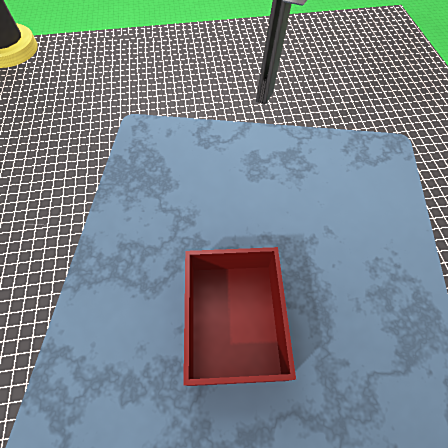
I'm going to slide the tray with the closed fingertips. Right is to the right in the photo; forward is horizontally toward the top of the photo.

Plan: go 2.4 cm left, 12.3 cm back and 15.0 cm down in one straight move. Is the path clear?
No.
